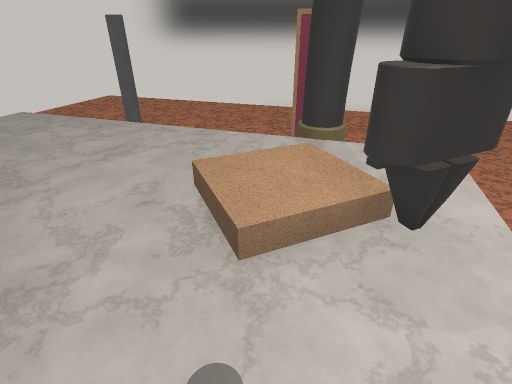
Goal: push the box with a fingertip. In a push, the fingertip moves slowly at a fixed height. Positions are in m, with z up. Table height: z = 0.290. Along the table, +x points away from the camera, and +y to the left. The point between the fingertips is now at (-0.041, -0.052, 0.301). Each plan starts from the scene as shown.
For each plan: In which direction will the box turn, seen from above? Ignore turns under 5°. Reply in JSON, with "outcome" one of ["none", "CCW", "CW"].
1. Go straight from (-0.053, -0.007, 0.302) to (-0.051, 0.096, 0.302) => {"outcome": "CW"}
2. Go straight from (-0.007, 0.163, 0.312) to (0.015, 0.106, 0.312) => {"outcome": "none"}
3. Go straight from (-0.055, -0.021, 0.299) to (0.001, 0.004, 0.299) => {"outcome": "CCW"}
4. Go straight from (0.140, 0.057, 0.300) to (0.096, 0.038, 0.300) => {"outcome": "CW"}
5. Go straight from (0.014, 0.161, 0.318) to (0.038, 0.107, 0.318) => {"outcome": "CW"}
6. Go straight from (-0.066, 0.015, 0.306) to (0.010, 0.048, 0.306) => {"outcome": "none"}
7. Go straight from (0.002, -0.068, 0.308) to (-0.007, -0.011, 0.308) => {"outcome": "CW"}
